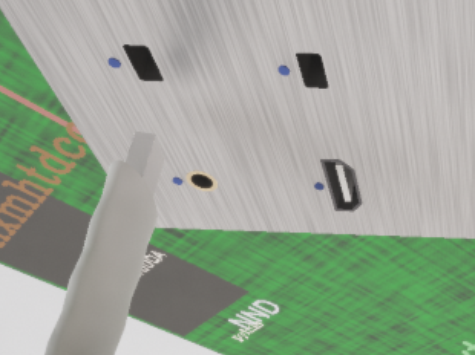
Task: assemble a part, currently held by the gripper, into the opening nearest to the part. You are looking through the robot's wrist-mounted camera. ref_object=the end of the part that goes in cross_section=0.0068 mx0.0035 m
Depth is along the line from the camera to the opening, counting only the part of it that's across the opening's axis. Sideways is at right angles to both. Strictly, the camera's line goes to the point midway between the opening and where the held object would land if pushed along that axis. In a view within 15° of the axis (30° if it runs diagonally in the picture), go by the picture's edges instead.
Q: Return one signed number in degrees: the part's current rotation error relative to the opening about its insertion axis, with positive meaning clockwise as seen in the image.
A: 9

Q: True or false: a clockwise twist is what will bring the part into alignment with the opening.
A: False

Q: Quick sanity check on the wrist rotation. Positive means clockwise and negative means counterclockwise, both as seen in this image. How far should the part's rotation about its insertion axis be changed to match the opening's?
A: -9°

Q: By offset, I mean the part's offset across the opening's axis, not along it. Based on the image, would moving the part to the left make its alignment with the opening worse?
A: No

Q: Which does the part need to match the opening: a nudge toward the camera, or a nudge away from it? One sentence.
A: It needs a nudge toward the camera.

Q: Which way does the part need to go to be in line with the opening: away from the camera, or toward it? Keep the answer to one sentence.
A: It needs to go toward the camera.
